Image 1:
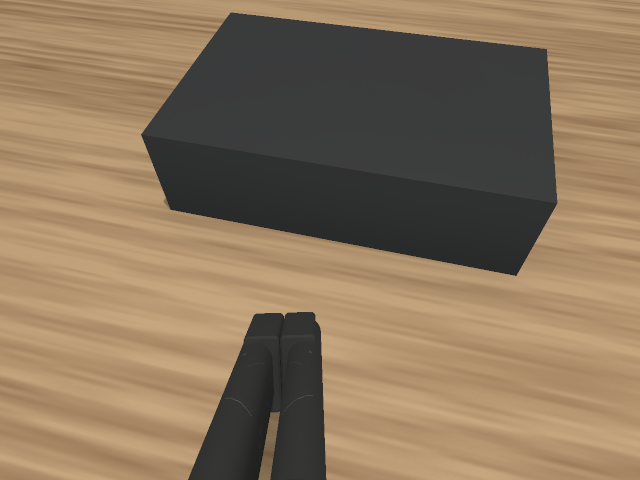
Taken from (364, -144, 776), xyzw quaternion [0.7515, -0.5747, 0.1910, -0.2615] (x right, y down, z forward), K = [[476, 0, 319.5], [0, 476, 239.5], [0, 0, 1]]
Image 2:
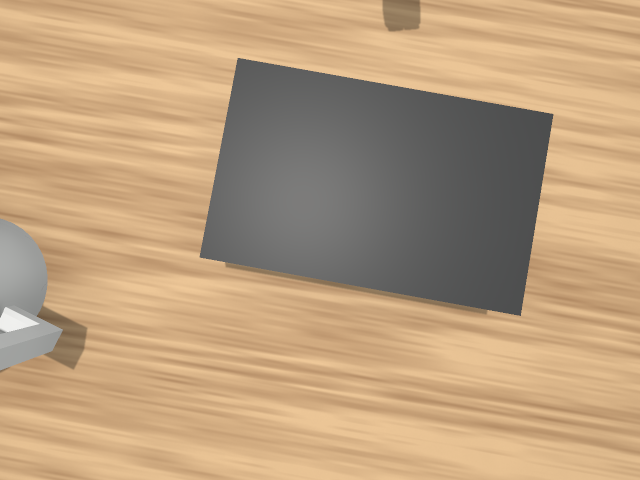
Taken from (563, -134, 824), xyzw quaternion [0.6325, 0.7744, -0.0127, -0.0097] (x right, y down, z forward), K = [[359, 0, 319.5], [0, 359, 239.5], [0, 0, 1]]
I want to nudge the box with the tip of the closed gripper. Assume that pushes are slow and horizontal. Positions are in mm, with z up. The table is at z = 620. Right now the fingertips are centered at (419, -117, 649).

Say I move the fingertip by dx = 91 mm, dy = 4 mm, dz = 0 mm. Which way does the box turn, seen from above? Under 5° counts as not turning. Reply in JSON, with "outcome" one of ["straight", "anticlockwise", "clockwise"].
{"outcome": "straight"}

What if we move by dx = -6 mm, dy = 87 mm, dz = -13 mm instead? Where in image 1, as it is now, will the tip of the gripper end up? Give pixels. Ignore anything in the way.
(36, 316)

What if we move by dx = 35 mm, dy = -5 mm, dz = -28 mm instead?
(331, 298)
